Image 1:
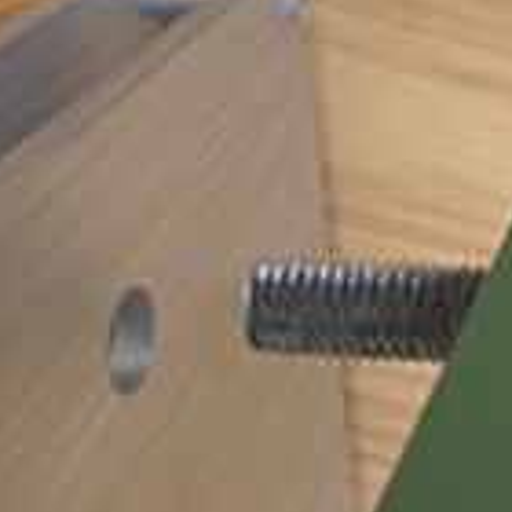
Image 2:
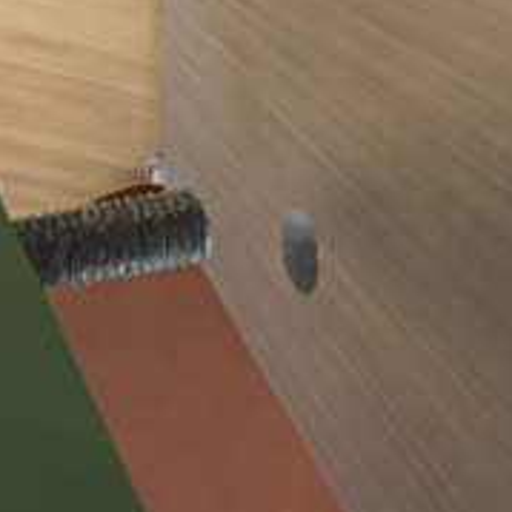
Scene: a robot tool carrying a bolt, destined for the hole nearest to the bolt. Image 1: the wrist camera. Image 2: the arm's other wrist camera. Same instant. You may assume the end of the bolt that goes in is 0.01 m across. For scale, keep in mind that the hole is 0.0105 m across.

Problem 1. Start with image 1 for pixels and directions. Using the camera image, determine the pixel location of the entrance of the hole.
(132, 340)
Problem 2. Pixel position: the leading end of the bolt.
(261, 304)
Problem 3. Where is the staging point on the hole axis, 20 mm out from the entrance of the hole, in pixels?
(335, 345)
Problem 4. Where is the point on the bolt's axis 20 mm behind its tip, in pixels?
(447, 313)
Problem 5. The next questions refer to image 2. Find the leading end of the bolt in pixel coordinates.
(197, 224)
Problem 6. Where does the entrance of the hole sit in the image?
(299, 251)
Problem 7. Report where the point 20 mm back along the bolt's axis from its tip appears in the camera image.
(48, 250)
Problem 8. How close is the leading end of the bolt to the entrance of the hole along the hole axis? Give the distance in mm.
10.4 mm
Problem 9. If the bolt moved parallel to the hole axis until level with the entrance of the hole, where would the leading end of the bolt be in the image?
(276, 220)
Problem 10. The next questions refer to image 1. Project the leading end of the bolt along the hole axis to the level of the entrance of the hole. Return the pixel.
(162, 302)
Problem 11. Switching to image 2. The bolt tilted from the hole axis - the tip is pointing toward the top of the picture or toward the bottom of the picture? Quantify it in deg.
up, 7°
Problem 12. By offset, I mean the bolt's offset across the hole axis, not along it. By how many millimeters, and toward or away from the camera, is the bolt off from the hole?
6.0 mm away from the camera.
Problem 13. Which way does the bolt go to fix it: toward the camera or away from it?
Toward the camera, 6.0 mm.
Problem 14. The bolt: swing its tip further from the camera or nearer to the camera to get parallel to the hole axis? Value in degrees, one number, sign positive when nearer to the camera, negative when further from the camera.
5
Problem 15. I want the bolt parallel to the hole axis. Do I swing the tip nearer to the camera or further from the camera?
nearer
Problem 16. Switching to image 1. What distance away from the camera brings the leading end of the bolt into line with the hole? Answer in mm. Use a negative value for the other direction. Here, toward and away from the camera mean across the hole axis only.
-6.2
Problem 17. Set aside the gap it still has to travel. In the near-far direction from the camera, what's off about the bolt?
It's too far from the camera.
